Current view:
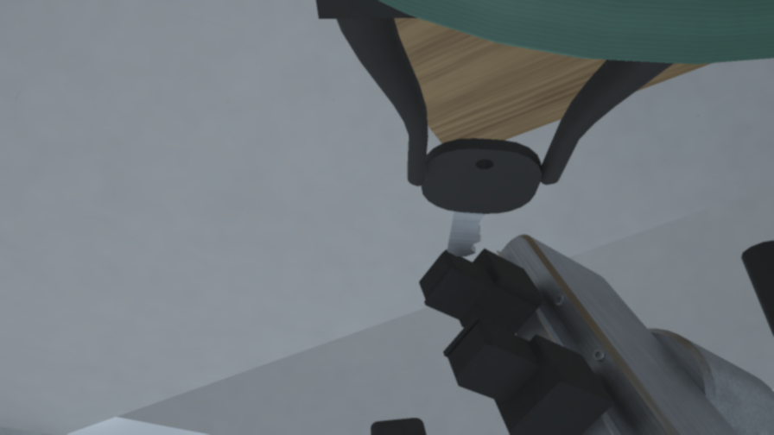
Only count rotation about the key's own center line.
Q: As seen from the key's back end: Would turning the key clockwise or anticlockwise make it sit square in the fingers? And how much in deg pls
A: 5.1° anticlockwise
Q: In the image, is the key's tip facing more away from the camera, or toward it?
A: Away
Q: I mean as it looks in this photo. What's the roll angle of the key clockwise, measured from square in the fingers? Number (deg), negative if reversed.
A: 5.1
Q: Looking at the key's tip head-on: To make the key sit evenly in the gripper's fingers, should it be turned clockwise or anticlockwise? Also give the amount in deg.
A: 5.1° clockwise
